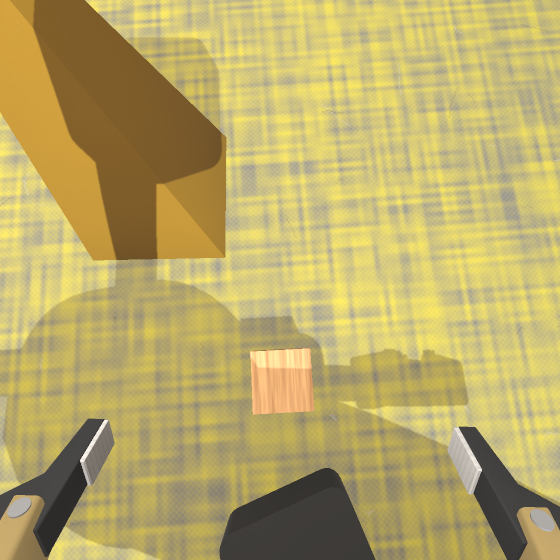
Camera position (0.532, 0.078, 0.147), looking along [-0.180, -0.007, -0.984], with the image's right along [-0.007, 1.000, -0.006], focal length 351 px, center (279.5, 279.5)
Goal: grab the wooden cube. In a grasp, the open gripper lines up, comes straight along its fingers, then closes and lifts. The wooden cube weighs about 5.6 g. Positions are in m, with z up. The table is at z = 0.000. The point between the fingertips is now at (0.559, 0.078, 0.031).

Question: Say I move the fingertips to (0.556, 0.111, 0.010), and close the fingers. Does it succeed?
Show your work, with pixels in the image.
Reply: Open fingertips: (228, 407) and (513, 413)
Their height above the table: 0.010 m
Way in: clear.
The fingers overlap it by 0.007 m from their tips.
They only catch its edge, so the first finger pushes it aside.
Answer: No.

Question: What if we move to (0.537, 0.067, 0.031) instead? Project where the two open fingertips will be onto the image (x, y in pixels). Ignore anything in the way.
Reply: (84, 358) and (409, 364)
